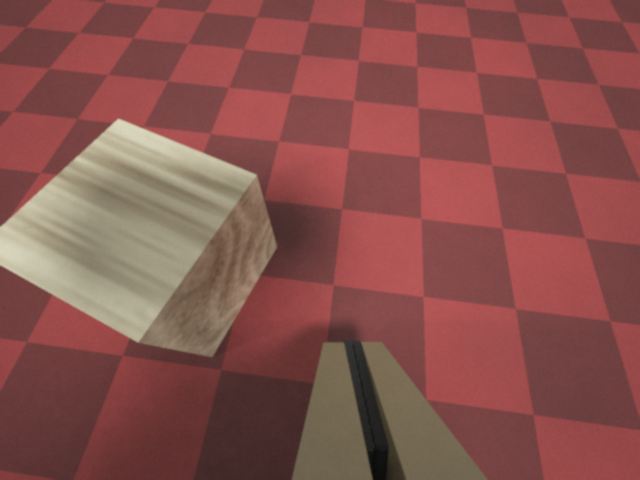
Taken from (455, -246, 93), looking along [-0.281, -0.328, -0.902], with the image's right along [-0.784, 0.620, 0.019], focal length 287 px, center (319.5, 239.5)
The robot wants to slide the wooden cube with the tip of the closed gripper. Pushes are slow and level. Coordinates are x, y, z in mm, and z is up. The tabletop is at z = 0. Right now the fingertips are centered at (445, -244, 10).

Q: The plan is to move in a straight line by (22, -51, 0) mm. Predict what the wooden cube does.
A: It slides along with almost no turn.

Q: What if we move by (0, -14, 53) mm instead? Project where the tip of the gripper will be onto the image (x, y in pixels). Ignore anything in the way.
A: (323, 230)
